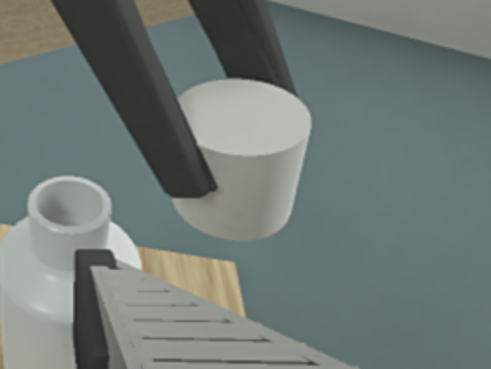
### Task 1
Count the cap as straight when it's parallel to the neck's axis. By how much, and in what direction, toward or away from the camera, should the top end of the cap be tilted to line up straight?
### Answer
8° away from the camera

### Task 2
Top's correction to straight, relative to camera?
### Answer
8° away from the camera.

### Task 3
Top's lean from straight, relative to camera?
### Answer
8° toward the camera.

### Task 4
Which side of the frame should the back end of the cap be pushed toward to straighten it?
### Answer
Right

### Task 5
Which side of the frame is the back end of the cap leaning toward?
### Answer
Left

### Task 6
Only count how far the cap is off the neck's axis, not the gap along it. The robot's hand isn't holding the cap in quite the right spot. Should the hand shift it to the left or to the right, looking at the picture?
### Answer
It should shift it to the left.

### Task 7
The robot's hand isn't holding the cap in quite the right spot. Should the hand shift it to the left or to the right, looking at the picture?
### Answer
It should shift it to the left.
